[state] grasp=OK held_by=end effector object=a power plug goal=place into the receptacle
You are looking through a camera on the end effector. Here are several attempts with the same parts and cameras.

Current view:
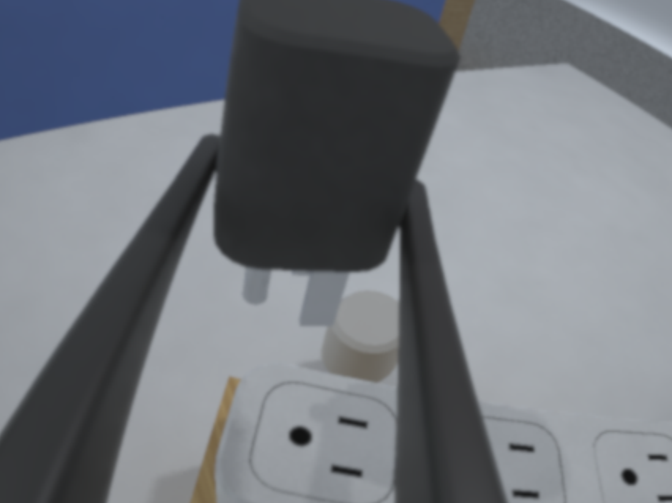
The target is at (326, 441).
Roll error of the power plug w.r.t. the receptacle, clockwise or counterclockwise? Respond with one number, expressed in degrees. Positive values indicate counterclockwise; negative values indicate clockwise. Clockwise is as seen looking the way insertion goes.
18
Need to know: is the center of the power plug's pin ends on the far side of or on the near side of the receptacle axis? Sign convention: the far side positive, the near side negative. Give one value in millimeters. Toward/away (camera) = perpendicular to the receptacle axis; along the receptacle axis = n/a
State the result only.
12
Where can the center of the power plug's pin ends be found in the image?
(285, 297)
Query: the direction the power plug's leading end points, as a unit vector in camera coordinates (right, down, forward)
[-0.27, 0.78, 0.57]

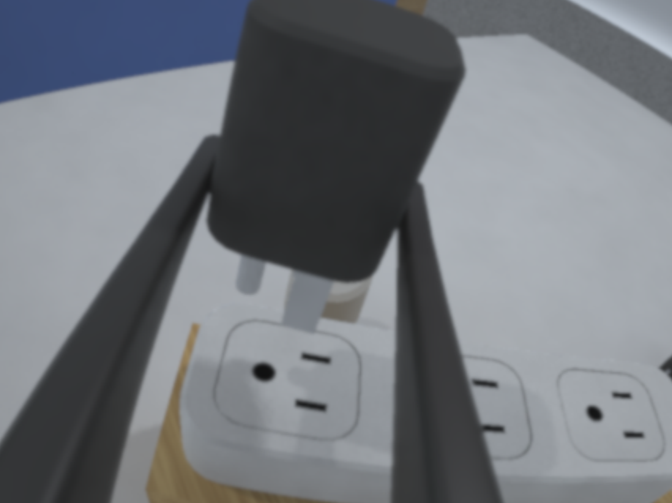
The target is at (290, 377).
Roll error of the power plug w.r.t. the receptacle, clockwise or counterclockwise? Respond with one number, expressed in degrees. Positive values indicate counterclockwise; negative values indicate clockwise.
-2
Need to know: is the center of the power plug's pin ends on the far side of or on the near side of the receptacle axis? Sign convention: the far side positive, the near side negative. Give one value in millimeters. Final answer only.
3
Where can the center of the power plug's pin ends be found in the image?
(276, 295)
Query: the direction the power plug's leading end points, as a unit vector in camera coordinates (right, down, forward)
[-0.33, 0.76, 0.56]

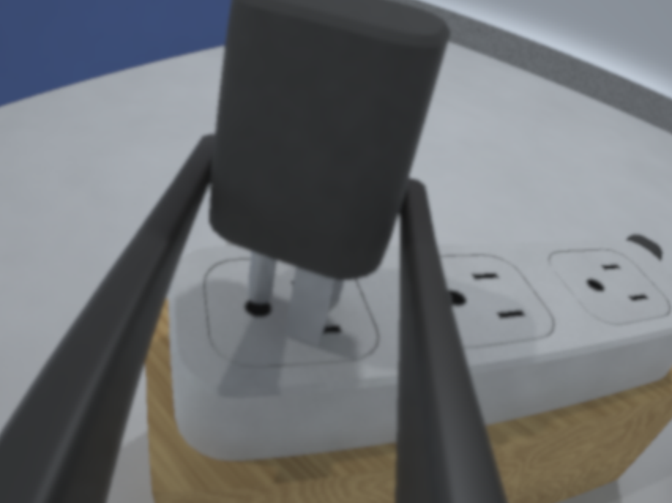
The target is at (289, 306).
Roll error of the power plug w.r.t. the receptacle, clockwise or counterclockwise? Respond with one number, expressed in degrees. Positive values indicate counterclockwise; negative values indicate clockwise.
-31
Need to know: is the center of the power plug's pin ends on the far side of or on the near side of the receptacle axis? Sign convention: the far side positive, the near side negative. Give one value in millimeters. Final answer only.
0
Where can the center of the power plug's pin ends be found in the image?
(288, 306)
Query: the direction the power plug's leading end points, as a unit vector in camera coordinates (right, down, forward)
[-0.24, 0.84, 0.48]

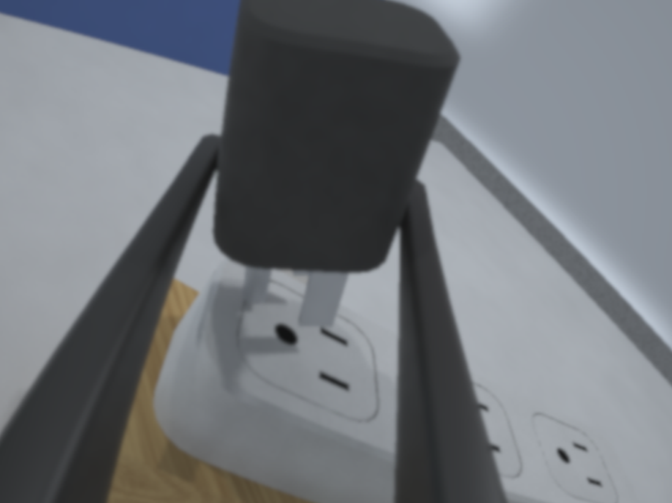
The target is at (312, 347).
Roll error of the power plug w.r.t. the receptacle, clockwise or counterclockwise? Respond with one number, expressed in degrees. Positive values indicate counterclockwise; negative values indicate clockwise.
12
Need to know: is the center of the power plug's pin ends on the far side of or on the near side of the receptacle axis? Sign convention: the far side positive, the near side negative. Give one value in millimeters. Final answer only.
1
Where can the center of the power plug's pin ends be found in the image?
(285, 297)
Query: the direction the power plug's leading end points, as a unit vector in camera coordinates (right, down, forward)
[-0.27, 0.78, 0.57]

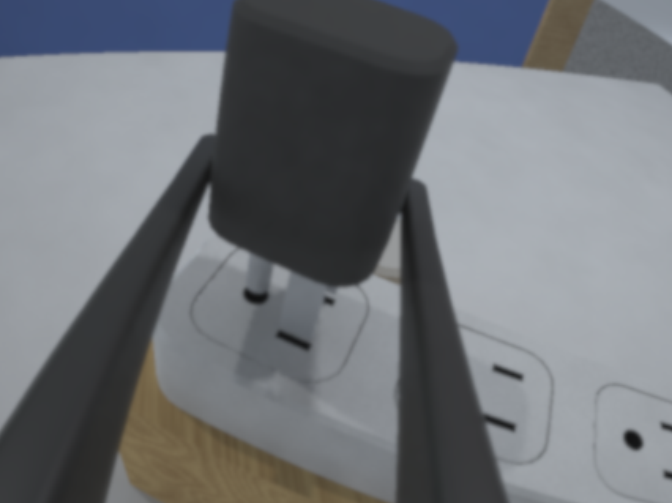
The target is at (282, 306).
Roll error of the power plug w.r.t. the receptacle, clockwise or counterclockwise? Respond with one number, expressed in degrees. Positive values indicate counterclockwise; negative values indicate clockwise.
0
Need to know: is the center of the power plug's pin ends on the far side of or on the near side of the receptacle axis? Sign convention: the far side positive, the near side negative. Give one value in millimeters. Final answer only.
0
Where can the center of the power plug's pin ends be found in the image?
(285, 297)
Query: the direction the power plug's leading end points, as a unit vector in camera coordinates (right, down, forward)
[-0.27, 0.78, 0.57]

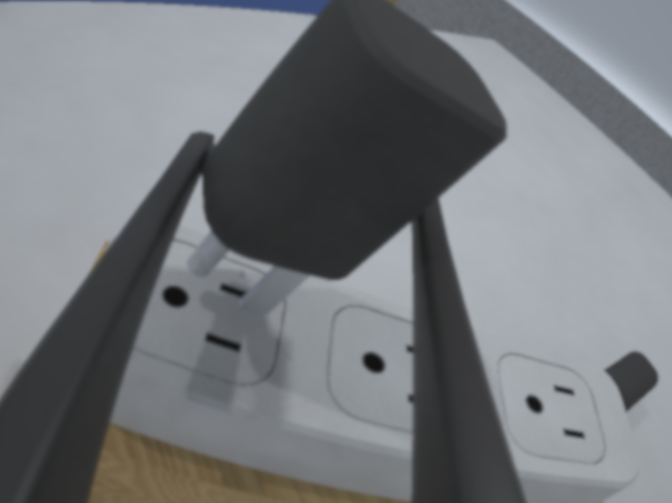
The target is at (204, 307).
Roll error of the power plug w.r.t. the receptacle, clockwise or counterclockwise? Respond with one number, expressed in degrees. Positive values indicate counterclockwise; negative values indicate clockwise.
20
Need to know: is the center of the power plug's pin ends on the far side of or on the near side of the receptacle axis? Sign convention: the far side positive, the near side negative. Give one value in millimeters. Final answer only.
5
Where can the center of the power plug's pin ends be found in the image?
(225, 274)
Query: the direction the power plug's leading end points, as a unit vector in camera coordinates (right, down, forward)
[-0.66, 0.61, 0.45]

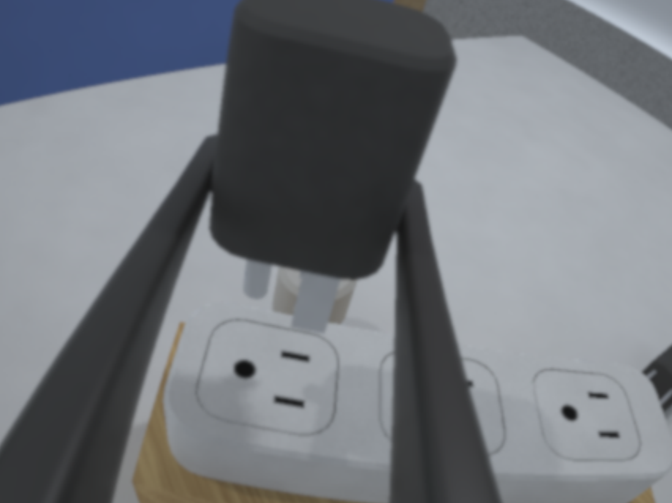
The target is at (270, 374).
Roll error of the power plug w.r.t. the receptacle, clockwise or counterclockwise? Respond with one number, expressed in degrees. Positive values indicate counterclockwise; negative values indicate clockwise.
0
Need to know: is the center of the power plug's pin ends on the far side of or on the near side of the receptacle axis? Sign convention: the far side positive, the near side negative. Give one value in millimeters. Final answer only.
0
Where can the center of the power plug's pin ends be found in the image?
(285, 297)
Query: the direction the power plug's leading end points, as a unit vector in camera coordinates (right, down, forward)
[-0.27, 0.78, 0.57]
